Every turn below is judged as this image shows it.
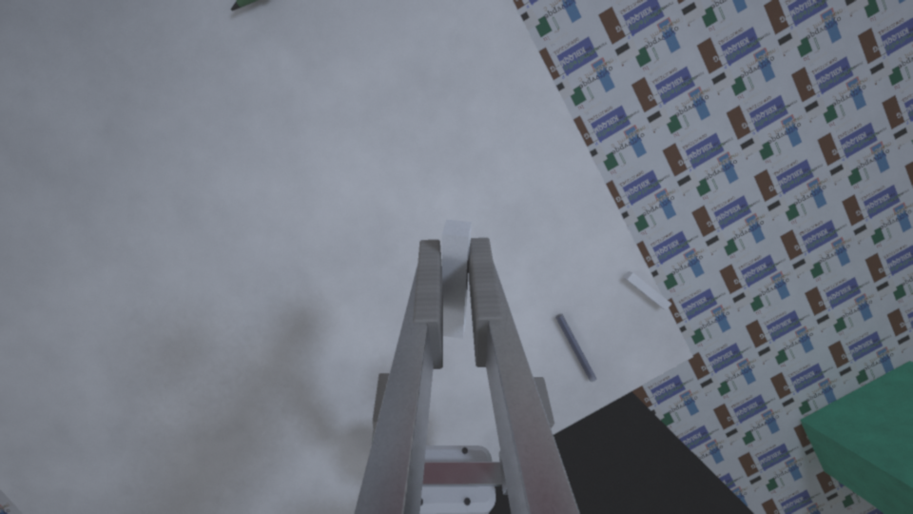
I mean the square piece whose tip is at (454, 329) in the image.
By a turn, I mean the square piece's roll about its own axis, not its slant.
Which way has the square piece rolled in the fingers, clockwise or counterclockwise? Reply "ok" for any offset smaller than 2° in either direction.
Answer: clockwise
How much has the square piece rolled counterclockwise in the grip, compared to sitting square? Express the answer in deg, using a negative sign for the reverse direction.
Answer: -10
